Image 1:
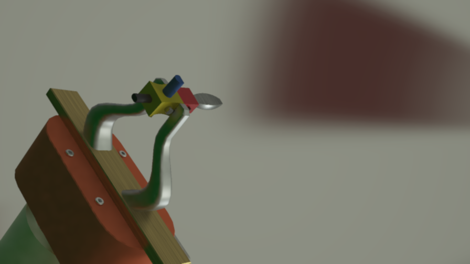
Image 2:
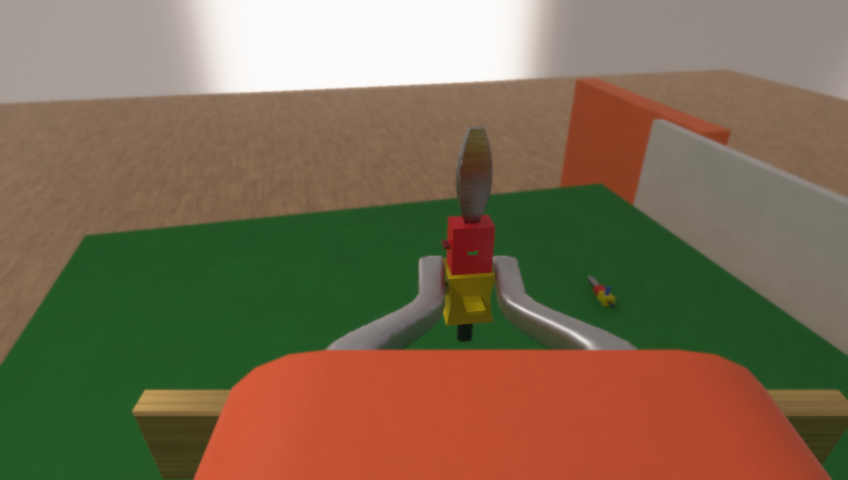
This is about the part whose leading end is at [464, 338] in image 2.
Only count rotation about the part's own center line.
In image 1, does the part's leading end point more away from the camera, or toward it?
Toward
